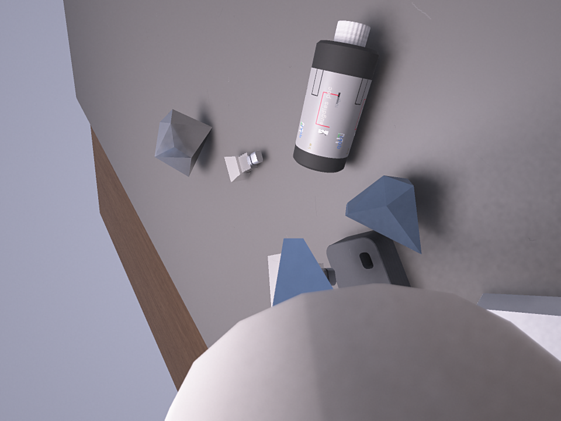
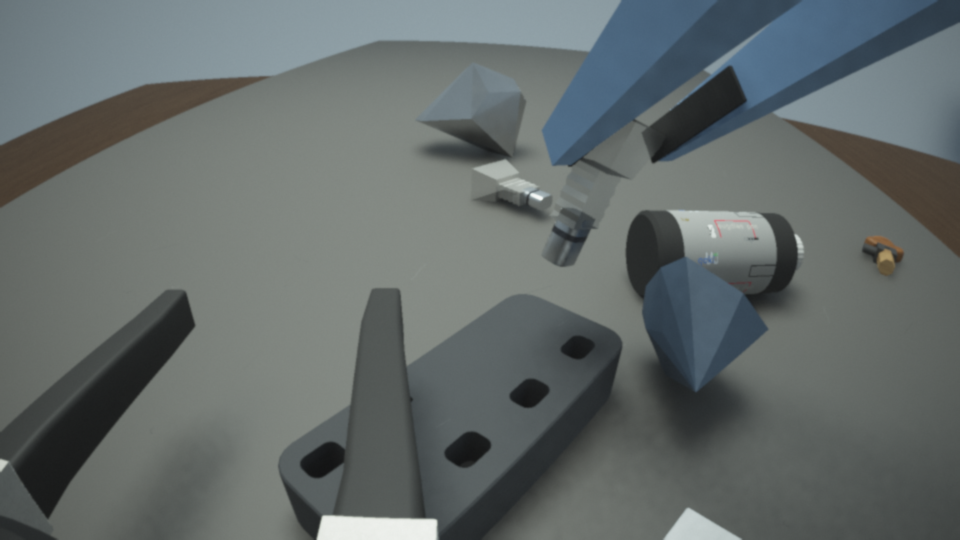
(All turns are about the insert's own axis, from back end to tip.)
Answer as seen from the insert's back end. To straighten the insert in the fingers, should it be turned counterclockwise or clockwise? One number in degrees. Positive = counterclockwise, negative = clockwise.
-25.0
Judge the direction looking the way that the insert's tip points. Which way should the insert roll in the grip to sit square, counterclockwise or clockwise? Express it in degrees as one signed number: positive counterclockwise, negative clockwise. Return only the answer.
-25.0
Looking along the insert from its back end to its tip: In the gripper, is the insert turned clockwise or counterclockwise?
Counterclockwise
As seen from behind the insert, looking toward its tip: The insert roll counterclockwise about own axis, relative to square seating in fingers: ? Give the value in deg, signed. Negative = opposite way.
25.0
